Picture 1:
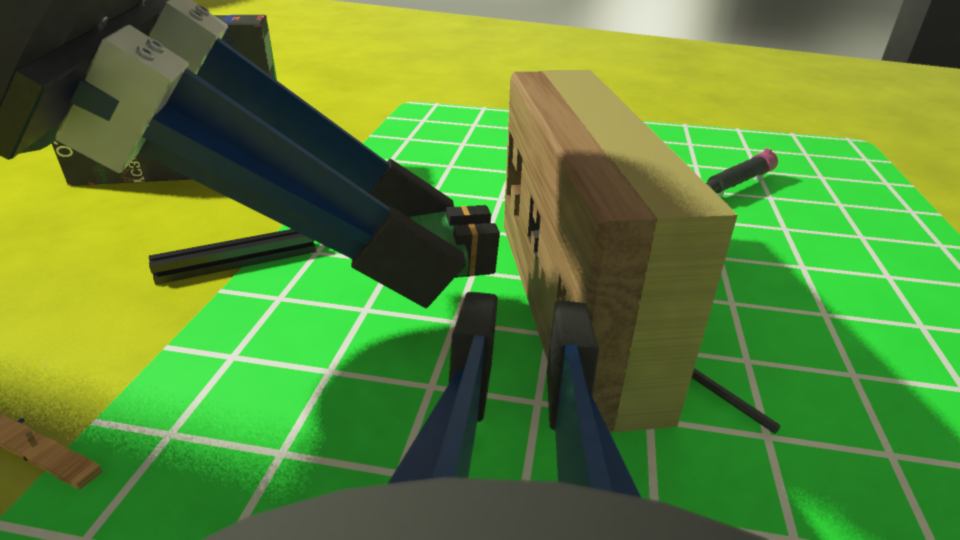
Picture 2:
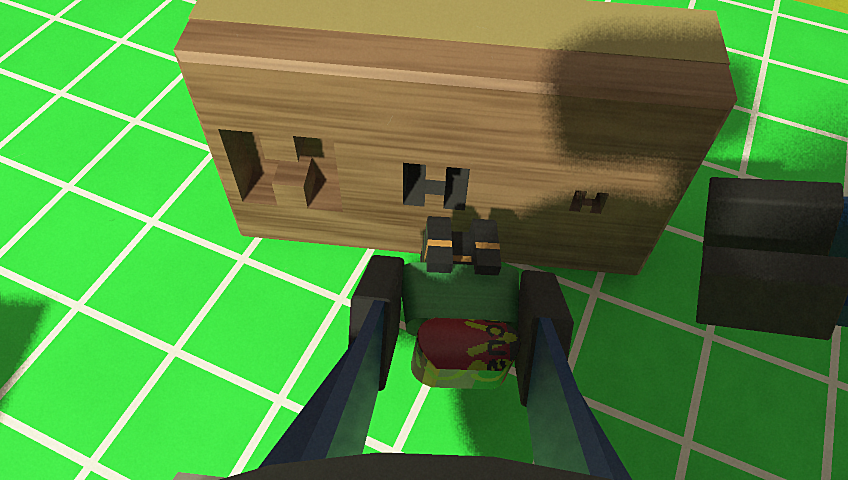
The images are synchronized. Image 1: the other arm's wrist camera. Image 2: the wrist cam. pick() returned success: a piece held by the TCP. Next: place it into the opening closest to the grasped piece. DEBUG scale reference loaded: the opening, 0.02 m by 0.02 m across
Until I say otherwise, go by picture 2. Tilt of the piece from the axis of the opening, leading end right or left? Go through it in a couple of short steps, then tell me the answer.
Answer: Leading end at [456, 238]
30 mm back along its center line: [462, 328]
If it were straight, that would be at [448, 329]
The difference has a component of 13.9 px right
At about 3.8 px/mm, that's 13.9 / 3.8 = 3.7 mm
Its rear end leans asin(3.7 / 30) = 7° that way, so its leading end points left
So: Left
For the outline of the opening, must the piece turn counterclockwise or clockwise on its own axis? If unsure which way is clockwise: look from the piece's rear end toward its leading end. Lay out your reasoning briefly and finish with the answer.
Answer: Across its leading end, its midline runs from [425, 236] to [487, 239]
Matched to the opening, that would run from [424, 238] to [488, 238]
So it's rolled about 5° clockwise
So: Counterclockwise
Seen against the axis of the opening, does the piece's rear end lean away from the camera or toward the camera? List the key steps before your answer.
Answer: If it were straight, the piece would be seen about 54° from end-on
It's seen about 53° from end-on
Its rear end leans 54 - 53 = 1° toward the camera, so its leading end points away from the camera
So: Toward
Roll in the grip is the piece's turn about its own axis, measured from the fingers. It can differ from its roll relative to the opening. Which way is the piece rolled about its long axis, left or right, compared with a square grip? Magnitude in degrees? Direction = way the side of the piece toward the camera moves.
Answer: Right, 5 deg
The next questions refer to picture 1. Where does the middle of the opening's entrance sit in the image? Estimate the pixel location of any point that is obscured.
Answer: [533, 227]
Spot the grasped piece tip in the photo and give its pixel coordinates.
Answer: [491, 239]
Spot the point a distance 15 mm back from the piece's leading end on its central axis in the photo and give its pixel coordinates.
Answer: [454, 242]
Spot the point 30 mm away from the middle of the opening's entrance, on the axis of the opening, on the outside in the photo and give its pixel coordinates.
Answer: [459, 230]
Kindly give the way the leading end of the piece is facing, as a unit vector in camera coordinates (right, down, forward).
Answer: [0.96, -0.09, 0.25]
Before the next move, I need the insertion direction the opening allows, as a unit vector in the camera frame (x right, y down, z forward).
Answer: [0.99, -0.05, 0.13]
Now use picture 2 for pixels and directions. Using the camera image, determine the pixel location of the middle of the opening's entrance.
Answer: [435, 187]
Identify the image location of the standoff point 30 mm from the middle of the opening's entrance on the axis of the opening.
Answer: [424, 268]
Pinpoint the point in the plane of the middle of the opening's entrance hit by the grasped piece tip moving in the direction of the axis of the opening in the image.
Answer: [461, 190]
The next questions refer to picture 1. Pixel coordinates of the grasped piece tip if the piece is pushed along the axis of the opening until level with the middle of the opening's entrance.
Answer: [537, 236]
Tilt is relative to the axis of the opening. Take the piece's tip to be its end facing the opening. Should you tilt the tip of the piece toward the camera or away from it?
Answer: toward
